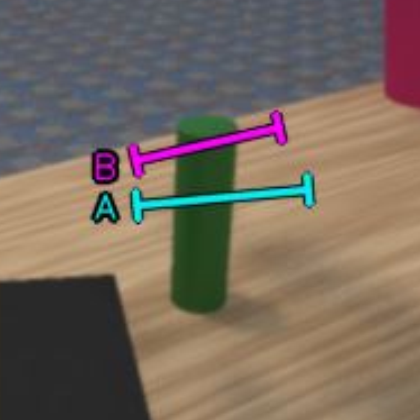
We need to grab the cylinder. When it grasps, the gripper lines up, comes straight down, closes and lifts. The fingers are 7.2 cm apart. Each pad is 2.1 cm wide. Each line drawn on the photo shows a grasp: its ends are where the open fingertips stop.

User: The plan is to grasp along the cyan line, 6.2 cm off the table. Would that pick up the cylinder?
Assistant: No
